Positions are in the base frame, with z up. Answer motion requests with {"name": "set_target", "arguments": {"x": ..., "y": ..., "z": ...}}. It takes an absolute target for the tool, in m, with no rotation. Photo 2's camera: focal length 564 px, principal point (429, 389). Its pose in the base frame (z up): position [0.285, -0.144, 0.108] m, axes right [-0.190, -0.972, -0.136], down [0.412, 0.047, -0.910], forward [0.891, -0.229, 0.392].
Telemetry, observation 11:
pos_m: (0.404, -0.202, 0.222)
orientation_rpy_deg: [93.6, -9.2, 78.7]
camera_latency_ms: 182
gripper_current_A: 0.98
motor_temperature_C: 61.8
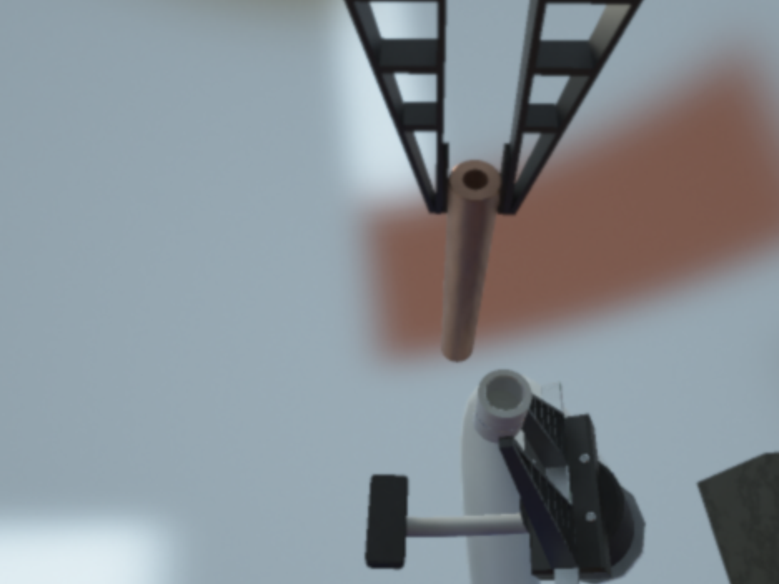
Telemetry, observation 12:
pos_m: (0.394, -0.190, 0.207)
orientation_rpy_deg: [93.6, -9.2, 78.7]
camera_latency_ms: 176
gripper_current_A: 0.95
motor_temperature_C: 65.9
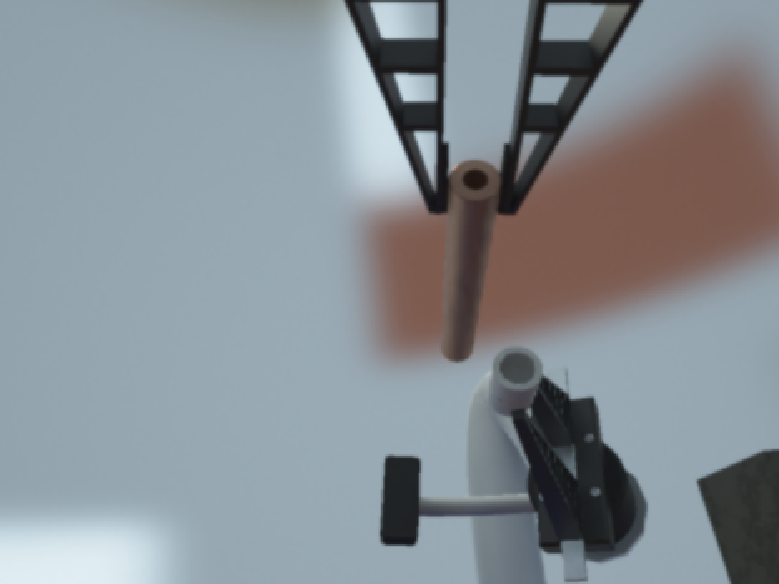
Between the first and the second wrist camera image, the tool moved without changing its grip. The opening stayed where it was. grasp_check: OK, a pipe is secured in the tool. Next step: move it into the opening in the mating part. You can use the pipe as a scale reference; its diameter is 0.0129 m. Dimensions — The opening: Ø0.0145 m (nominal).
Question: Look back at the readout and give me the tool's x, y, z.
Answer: (0.394, -0.190, 0.207)
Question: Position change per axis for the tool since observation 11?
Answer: (-0.010, 0.012, -0.015)
